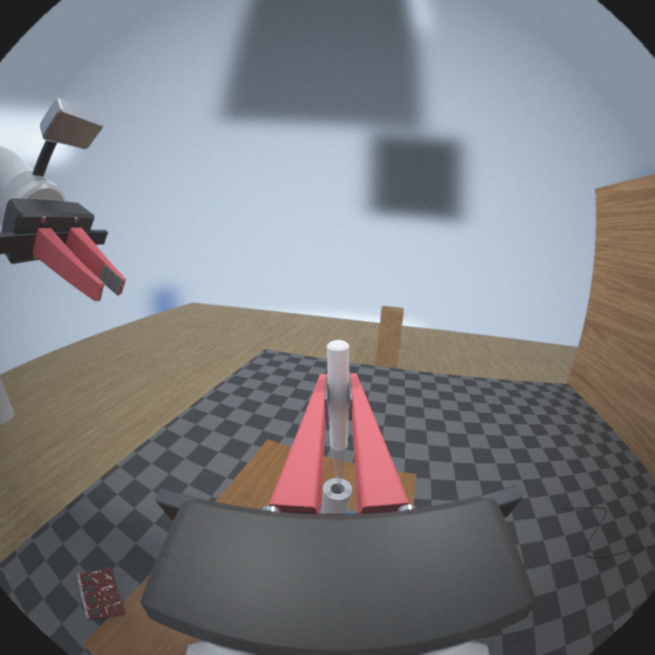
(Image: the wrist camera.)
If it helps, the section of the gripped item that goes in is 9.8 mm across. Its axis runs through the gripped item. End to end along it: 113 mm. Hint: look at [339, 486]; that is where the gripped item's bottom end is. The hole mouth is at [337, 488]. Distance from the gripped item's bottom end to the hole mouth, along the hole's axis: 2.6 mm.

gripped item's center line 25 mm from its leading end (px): [339, 465]
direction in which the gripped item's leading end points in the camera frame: [0.03, 0.94, 0.35]
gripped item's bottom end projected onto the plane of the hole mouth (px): [338, 488]

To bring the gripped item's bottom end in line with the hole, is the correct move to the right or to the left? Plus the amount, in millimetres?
left, 0.9 mm

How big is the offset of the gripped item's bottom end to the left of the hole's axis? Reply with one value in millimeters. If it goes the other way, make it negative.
-0.9

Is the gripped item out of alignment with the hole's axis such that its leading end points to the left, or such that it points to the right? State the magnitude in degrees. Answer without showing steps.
right, 4°

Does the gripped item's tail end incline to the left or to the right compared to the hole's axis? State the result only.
left

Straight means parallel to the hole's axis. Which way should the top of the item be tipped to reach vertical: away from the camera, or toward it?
away
